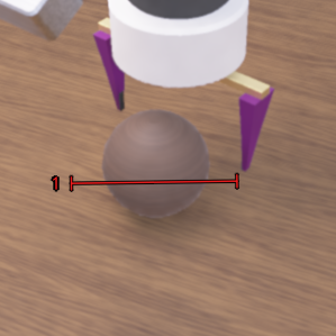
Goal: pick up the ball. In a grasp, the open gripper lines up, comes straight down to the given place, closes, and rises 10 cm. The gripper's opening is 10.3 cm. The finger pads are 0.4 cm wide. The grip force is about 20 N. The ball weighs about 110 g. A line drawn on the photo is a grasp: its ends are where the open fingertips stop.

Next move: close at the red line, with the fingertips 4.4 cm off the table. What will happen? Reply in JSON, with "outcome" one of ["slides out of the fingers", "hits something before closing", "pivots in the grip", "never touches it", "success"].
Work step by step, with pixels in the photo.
Open fingertips: (71, 183) and (237, 181)
Way in: clear.
The fingers overlap it by 1.4 cm from their tips.
They meet a corner or a slope.
That's too steep for friction to hold.
Answer: {"outcome": "slides out of the fingers"}
